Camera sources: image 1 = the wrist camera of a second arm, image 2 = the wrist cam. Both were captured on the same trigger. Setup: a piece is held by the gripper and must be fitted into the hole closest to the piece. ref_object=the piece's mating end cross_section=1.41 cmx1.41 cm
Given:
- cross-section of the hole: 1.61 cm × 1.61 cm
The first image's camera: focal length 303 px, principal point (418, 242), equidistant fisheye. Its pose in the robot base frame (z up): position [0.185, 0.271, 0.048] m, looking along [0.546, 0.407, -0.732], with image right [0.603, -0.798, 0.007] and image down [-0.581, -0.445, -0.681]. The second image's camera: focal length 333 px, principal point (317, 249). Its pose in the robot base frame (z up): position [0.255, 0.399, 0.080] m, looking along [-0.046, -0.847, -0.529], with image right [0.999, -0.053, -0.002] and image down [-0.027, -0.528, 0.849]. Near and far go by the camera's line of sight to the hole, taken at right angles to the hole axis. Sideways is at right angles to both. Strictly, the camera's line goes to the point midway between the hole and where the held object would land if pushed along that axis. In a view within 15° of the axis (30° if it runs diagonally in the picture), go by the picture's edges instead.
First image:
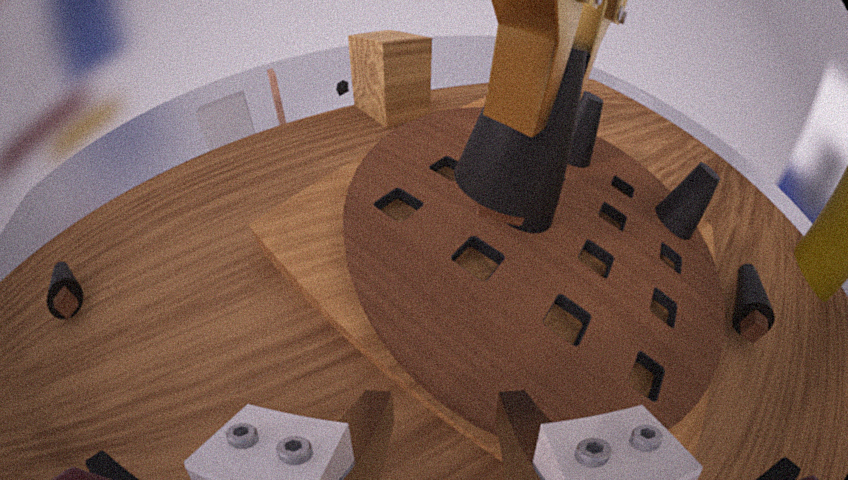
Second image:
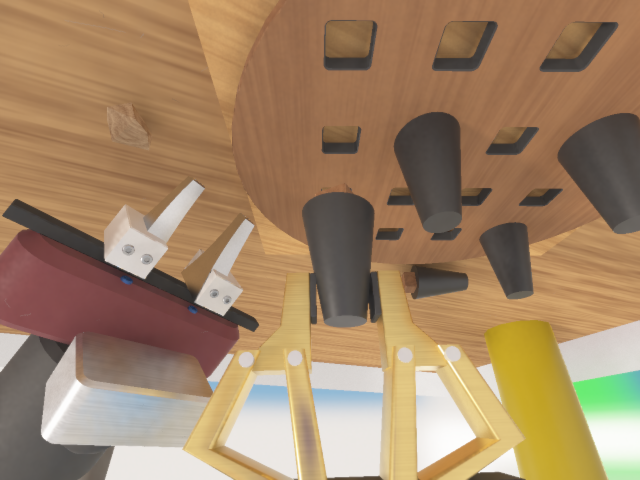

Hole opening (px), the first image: (478, 257)
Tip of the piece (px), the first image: (499, 206)
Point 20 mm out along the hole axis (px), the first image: (491, 222)
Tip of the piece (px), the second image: (337, 196)
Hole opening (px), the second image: (340, 140)
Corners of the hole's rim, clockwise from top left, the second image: (323, 126), (360, 126), (356, 153), (322, 153)
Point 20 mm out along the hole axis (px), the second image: (342, 175)
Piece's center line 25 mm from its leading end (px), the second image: (340, 249)
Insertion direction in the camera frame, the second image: [0.00, -0.89, 0.46]
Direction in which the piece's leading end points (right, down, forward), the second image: [-0.03, -0.89, 0.46]
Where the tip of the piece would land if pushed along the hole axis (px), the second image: (335, 143)
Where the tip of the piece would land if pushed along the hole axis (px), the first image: (478, 262)

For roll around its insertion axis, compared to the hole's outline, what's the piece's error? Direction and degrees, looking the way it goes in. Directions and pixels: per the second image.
Counterclockwise 28°

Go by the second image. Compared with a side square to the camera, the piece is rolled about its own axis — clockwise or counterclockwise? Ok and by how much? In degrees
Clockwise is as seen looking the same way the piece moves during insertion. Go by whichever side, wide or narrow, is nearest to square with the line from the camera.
23° counterclockwise

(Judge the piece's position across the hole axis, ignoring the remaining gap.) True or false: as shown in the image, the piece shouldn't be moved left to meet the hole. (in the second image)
True

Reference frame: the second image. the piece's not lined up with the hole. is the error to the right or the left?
to the left

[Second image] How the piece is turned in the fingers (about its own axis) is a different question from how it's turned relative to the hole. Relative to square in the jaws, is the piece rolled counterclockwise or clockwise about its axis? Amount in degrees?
28° counterclockwise

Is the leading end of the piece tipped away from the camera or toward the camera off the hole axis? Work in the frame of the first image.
Toward

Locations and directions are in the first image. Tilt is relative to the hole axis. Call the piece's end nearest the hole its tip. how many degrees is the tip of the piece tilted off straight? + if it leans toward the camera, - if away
+2°
